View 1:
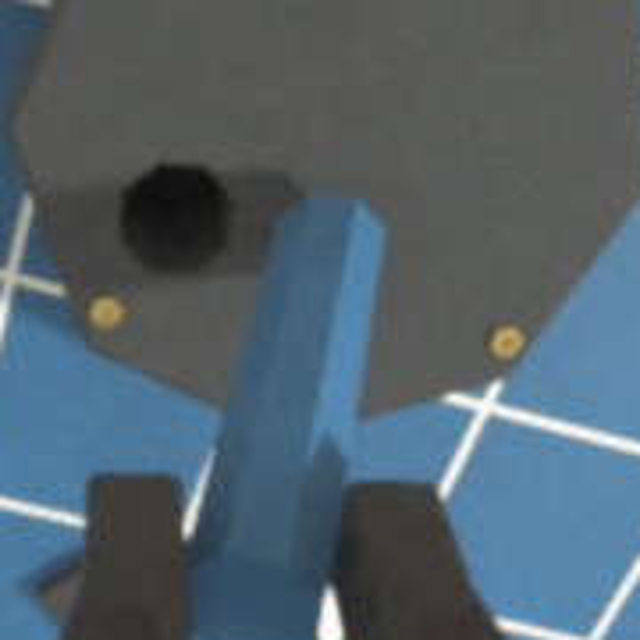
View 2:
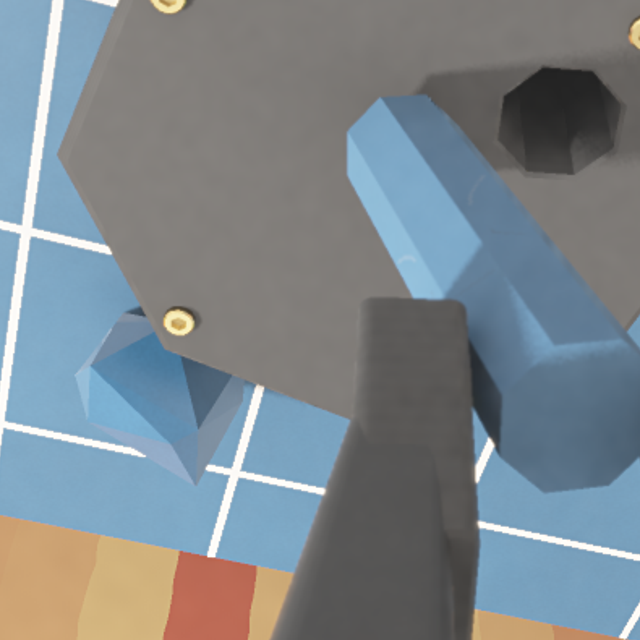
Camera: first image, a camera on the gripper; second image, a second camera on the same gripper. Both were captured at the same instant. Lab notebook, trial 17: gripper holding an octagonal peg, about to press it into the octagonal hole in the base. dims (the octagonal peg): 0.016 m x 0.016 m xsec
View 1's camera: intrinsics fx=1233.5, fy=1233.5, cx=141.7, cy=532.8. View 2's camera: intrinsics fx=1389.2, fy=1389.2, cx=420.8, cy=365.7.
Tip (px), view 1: (329, 242)
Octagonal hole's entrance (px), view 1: (176, 220)
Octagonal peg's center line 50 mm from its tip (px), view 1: (284, 447)
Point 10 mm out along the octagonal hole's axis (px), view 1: (178, 242)
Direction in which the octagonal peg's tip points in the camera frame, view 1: [0.22, -0.68, 0.70]
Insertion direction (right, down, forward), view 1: [-0.01, -0.54, 0.84]
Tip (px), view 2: (402, 150)
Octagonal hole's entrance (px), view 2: (559, 124)
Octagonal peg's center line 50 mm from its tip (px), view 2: (499, 294)
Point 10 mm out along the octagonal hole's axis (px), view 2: (564, 159)
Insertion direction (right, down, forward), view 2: [0.00, -0.63, 0.78]
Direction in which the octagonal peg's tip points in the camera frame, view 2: [-0.23, -0.46, 0.86]
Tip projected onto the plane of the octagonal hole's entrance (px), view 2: (403, 120)
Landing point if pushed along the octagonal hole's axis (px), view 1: (321, 224)

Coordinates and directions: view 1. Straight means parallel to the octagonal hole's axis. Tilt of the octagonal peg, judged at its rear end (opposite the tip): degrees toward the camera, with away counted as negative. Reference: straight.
-7°

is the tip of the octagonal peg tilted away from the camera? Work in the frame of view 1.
no

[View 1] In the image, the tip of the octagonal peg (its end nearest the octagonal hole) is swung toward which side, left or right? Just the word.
right

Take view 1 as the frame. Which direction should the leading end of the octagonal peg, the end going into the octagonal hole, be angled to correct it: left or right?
left

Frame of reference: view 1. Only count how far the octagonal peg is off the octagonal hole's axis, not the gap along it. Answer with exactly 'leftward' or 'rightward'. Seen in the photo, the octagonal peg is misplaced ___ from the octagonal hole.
rightward

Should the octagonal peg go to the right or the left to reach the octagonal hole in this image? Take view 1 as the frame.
The left

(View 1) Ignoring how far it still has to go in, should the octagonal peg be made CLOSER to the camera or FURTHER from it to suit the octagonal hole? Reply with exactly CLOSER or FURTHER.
CLOSER
